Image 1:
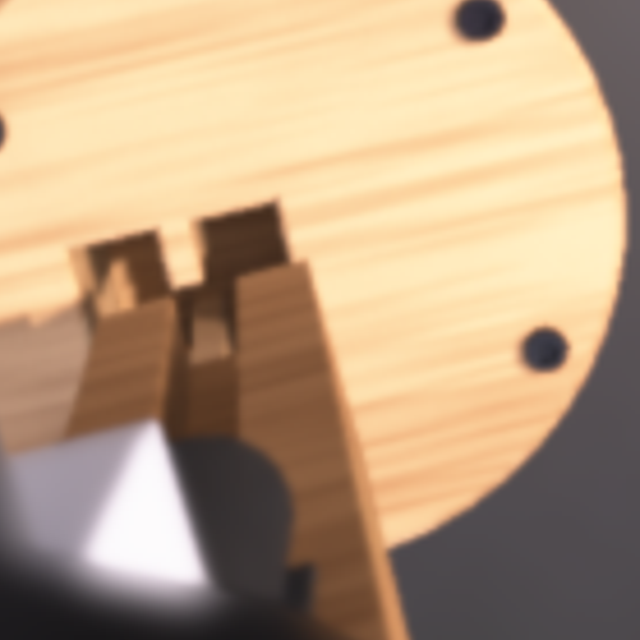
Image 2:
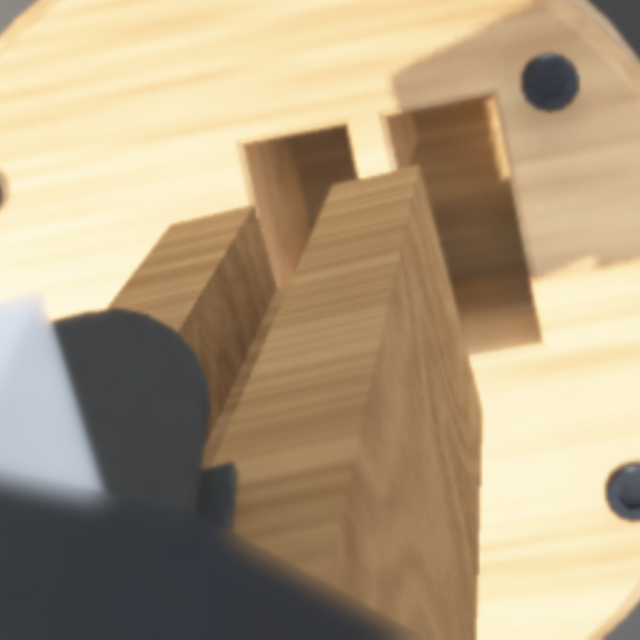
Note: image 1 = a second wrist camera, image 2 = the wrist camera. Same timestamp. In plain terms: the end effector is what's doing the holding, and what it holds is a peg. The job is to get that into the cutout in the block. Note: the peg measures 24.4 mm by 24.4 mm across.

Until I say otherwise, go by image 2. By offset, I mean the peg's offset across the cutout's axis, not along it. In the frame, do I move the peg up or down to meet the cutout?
up
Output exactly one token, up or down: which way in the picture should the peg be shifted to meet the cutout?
up
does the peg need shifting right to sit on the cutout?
yes
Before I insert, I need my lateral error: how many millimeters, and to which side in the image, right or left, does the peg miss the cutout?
4.6 mm, left
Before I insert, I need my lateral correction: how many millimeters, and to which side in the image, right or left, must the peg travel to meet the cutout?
4.6 mm, right
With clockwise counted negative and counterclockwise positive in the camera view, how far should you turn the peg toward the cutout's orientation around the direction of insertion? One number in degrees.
-3°
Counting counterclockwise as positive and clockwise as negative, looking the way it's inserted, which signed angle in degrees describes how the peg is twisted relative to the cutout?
3°
